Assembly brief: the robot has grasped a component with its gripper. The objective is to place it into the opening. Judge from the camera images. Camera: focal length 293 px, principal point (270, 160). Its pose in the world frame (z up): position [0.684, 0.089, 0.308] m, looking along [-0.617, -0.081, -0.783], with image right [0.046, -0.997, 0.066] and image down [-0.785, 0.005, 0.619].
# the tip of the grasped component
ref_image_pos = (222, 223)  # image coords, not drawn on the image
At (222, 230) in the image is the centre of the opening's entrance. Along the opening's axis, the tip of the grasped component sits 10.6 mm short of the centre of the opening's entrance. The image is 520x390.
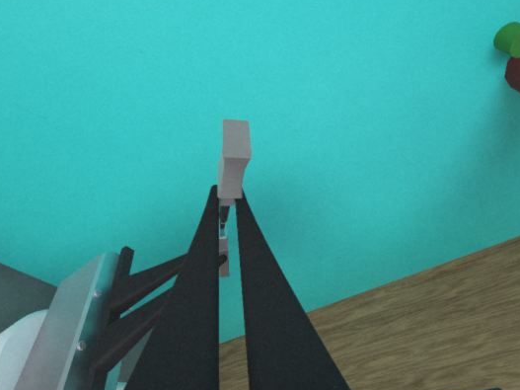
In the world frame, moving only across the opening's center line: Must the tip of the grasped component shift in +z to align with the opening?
no
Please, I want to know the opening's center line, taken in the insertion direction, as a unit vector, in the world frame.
[-1.00, 0.01, 0.07]
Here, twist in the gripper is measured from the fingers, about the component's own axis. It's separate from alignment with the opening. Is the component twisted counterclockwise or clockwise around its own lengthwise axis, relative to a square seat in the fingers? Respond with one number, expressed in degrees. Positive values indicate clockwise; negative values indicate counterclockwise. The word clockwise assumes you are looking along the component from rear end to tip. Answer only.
1.0
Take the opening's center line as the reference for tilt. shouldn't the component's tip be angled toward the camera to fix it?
yes
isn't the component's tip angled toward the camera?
no
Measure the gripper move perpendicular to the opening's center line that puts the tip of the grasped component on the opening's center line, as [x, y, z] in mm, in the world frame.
[-0.3, 0.6, -4.2]
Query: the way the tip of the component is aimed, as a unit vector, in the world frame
[-0.96, 0.14, -0.22]
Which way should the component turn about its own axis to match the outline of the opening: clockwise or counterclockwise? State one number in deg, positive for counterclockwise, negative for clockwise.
1.0
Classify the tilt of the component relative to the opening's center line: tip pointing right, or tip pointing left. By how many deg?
left, 5.7 degrees
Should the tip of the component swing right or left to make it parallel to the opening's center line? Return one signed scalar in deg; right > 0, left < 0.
5.7
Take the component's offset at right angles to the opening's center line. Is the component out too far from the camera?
No
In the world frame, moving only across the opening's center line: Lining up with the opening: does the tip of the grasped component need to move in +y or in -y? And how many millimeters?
+y, 0.6 mm
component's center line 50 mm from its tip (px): (231, 168)
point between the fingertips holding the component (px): (226, 187)
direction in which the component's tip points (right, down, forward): [-0.20, 0.62, 0.76]
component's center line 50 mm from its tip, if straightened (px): (218, 145)
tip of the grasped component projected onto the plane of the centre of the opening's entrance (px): (222, 236)
